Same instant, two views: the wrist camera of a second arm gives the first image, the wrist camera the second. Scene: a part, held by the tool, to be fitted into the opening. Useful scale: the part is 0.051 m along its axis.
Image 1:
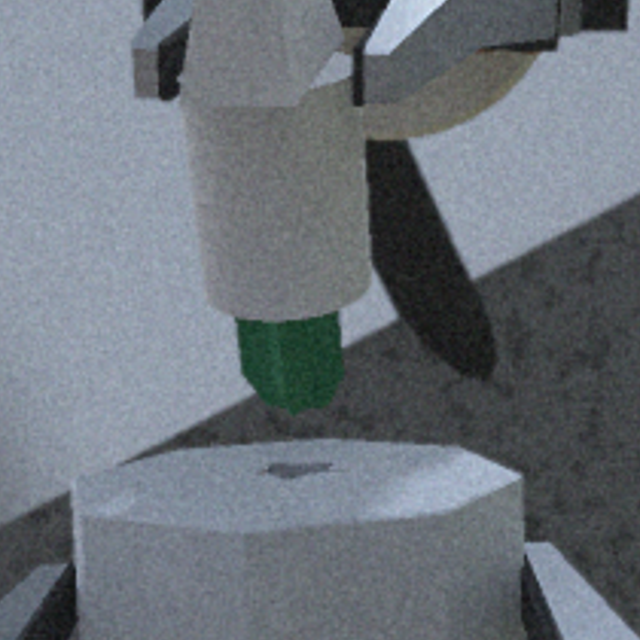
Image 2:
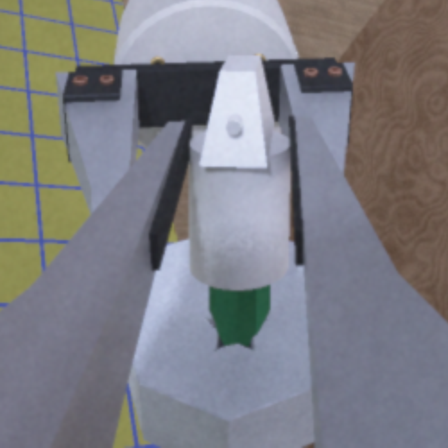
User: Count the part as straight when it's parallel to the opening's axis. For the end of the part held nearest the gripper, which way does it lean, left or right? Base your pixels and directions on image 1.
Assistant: left
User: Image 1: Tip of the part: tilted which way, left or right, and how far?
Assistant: 3° to the right
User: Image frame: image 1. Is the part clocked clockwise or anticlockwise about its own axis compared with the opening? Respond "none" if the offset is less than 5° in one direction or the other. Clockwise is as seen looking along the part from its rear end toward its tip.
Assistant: none
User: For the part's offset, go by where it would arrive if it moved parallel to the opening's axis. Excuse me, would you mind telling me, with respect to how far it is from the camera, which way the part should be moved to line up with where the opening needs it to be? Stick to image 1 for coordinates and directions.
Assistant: Nearer the camera
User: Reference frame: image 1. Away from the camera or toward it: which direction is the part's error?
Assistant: Away from the camera.
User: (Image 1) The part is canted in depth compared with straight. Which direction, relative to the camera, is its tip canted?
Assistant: Away from the camera
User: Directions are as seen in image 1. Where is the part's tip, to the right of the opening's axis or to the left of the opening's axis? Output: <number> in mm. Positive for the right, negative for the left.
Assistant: 1
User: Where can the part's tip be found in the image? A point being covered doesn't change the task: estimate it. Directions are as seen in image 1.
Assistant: [299, 401]
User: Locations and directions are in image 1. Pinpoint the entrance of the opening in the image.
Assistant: [296, 468]
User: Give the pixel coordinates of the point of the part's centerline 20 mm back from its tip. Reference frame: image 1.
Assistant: [283, 232]
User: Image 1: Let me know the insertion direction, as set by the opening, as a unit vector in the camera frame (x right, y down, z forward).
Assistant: [0.03, 1.00, 0.10]
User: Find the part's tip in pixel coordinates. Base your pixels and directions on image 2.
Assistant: [238, 337]
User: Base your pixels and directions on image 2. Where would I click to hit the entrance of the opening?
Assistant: [235, 326]
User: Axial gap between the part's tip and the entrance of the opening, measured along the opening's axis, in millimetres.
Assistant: 6 mm
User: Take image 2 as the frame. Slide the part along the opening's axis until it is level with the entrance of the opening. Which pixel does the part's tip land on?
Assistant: [238, 359]
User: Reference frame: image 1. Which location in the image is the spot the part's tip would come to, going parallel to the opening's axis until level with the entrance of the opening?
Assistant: [300, 455]
